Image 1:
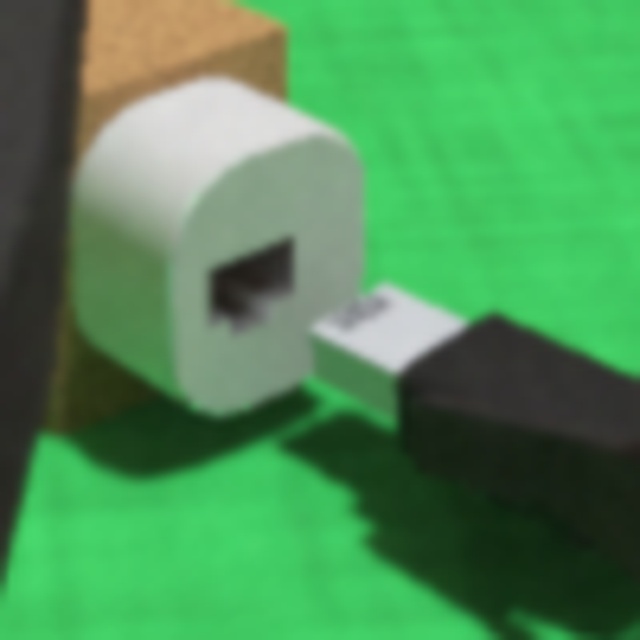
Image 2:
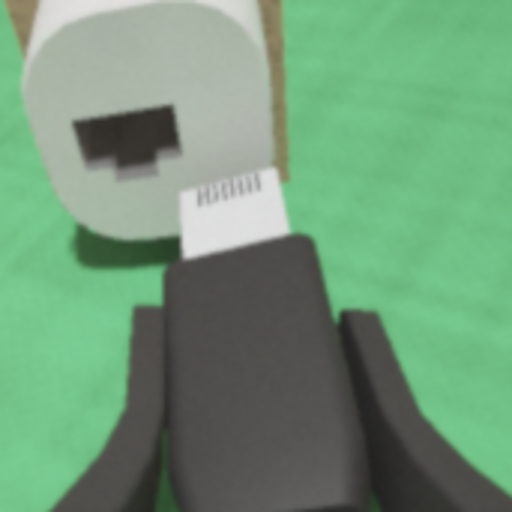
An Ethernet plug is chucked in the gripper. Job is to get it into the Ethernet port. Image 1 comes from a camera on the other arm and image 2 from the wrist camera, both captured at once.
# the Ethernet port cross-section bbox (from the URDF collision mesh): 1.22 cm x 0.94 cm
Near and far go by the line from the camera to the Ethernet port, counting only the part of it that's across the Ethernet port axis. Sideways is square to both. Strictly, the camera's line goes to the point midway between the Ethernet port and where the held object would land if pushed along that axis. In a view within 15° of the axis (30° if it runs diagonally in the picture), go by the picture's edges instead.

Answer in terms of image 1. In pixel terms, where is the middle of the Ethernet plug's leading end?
(348, 330)

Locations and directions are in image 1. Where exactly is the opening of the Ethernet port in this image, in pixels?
(251, 281)

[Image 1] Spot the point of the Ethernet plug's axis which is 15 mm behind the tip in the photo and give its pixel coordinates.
(447, 380)

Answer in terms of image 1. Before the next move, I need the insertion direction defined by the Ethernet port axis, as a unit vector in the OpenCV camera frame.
[-0.62, -0.31, 0.72]

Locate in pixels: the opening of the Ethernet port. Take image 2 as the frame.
(128, 139)

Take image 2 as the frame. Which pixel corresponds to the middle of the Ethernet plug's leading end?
(232, 201)

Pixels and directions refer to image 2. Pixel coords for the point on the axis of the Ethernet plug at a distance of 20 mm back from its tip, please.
(248, 315)

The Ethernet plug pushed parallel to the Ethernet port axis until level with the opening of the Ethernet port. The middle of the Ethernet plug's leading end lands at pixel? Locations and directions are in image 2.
(231, 185)

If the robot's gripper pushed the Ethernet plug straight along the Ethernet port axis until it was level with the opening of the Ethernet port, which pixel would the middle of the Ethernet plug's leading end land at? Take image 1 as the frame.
(329, 319)

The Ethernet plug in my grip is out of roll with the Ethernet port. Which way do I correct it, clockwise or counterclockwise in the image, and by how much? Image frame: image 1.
Clockwise, by 7°.

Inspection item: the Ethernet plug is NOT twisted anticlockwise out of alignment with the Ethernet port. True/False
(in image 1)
False

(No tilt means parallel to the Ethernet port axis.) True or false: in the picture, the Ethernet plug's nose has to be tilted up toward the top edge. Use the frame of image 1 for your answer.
True

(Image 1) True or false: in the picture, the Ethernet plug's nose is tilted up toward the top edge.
False

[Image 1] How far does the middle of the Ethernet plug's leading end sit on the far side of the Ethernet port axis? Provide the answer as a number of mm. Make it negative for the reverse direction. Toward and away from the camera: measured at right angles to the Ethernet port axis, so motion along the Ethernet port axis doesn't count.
14.4

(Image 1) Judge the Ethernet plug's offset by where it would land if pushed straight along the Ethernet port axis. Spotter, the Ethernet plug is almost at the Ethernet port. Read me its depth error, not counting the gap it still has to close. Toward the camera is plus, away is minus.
-14.4 mm

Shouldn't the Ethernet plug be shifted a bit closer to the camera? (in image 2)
Yes
